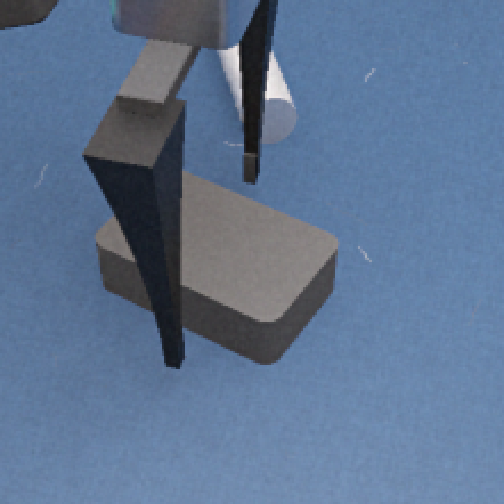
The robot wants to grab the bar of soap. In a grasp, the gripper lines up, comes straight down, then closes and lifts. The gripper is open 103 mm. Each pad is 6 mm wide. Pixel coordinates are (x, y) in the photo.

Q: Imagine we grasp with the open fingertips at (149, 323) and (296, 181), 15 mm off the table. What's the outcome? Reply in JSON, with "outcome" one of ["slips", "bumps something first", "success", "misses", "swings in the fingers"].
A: {"outcome": "success"}
